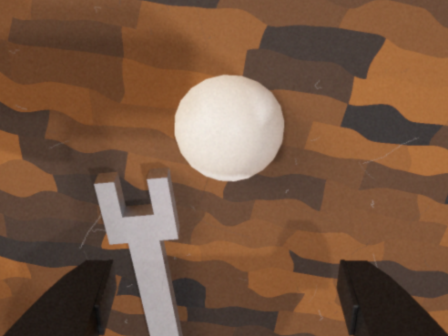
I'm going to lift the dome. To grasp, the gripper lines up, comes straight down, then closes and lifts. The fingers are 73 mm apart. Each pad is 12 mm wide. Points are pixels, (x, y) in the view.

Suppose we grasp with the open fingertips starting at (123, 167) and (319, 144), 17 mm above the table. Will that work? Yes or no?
No
